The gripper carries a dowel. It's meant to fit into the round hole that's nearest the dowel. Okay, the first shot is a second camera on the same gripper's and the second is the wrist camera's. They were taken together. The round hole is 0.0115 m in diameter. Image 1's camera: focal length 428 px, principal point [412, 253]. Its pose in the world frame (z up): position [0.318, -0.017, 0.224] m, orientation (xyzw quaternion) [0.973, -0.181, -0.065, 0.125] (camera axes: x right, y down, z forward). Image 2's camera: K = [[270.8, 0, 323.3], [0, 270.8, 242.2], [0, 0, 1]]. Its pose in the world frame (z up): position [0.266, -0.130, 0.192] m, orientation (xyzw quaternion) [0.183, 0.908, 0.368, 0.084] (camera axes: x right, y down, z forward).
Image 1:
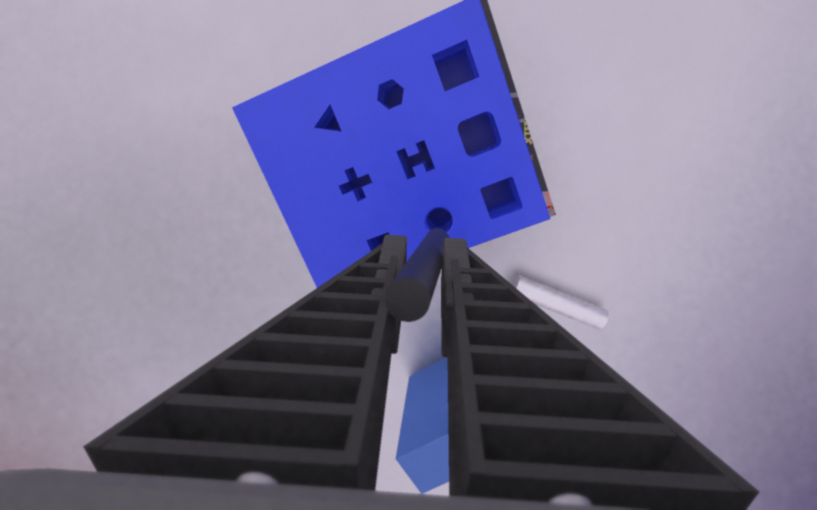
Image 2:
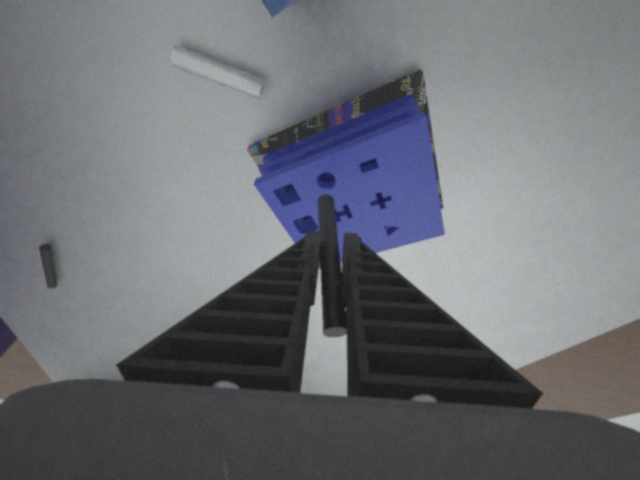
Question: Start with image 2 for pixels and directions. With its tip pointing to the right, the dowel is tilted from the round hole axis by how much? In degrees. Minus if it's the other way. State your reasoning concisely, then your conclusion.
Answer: Tip at [325, 200]
50 mm back along its center line: [331, 276]
If it were straight, that would be at [324, 271]
The difference has a component of 7.1 px to the right
At about 2.37 px/mm, that's 7.1 / 2.37 = 3.0 mm
Its tail end leans asin(3.0 / 50) = 3° that way, so its tip points to the left
Answer: -3
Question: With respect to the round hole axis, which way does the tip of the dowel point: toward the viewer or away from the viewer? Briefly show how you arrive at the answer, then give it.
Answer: If it were straight, the dowel would be seen about 36° from end-on
It's seen about 40° from end-on
Its tail end leans 40 - 36 = 4° away from the viewer, so its tip points toward the viewer
Answer: Toward
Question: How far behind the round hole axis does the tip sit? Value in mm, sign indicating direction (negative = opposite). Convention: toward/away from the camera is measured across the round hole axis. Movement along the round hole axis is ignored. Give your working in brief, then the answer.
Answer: Tip at [325, 200], round hole at [326, 181]
Gap along the axis ≈ 24.0 mm
Pushed straight in, it lands at [326, 177]
Its miss has a component of 3.6 px toward the viewer
Scale that way ≈ 1.43 px/mm
Offset = 3.6 / 1.43 = 2.5 mm
Answer: -2.5
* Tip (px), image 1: [437, 240]
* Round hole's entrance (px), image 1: [439, 221]
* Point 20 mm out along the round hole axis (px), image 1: [438, 231]
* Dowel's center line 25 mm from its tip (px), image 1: [430, 253]
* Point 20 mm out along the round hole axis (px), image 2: [325, 200]
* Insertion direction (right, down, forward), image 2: [0.02, -0.70, 0.71]
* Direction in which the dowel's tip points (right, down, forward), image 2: [-0.04, -0.75, 0.66]
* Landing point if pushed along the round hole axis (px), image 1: [438, 227]
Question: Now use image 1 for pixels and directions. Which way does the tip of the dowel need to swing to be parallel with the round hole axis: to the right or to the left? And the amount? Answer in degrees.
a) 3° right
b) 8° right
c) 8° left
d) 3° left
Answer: d
